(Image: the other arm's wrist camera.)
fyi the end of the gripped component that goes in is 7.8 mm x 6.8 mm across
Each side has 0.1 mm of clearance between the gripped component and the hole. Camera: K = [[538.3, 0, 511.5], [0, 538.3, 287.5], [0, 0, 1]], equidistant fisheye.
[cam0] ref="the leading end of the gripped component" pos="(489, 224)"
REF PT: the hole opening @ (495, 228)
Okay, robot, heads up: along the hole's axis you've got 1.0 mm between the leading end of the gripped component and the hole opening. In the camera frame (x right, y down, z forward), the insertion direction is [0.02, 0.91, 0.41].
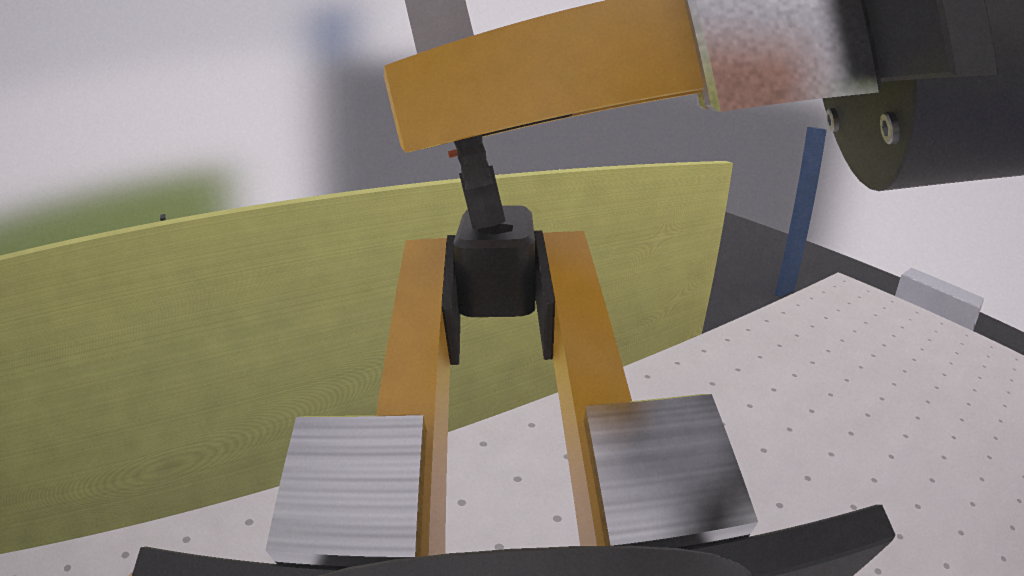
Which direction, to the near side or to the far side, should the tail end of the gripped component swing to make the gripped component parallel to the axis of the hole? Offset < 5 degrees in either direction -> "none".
Near side
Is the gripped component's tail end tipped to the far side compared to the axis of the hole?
Yes
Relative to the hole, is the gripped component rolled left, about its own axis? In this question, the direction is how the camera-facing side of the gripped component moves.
No
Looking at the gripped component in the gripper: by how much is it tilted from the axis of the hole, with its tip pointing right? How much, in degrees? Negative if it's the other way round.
11
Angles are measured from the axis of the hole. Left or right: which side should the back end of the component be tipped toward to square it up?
Right
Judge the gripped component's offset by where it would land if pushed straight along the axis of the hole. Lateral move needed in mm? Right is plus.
1.3 mm
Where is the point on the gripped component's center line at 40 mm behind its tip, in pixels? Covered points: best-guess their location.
(443, 33)
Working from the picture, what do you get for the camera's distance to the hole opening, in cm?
11.0 cm
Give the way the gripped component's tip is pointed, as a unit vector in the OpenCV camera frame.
[0.22, 0.94, 0.27]
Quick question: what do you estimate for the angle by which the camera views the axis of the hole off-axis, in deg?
72 degrees
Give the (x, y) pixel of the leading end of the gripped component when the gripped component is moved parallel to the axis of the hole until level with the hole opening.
(489, 229)
